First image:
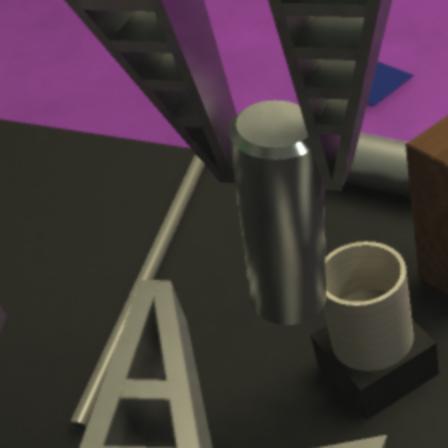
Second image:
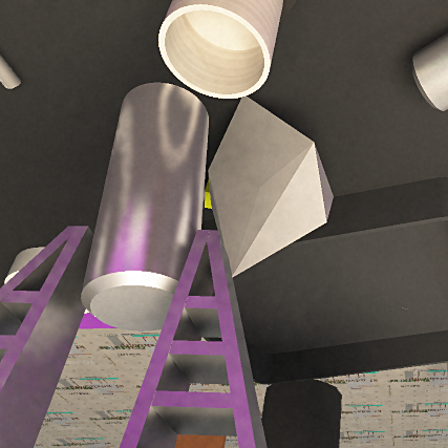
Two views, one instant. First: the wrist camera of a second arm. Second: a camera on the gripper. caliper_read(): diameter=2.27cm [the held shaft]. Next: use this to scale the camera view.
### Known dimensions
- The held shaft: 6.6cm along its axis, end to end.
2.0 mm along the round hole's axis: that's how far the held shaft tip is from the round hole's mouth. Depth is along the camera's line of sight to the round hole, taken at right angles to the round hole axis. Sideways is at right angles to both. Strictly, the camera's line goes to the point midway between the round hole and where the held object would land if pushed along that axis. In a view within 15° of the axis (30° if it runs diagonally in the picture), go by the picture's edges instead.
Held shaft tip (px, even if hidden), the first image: (289, 300)
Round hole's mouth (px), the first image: (361, 272)
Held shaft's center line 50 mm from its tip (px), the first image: (279, 173)
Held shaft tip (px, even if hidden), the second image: (167, 111)
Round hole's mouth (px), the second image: (215, 55)
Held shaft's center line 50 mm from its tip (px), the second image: (147, 250)
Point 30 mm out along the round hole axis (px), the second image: (192, 132)
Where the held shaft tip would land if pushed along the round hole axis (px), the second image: (168, 107)
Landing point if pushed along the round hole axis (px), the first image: (290, 304)
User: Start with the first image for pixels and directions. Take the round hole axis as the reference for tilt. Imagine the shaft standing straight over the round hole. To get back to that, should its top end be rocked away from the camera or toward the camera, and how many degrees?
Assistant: Away from the camera, 3 degrees.
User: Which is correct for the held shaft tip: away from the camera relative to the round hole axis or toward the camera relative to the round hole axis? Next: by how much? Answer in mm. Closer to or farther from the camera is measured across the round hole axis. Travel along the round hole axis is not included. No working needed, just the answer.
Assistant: Toward, 7.4 mm
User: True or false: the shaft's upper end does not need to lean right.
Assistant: true
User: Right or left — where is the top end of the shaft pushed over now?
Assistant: It is pushed over to the right.
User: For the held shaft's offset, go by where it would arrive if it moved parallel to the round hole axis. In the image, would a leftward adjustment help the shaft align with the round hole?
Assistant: No
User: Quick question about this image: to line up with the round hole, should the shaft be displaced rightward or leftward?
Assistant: It should be displaced rightward.
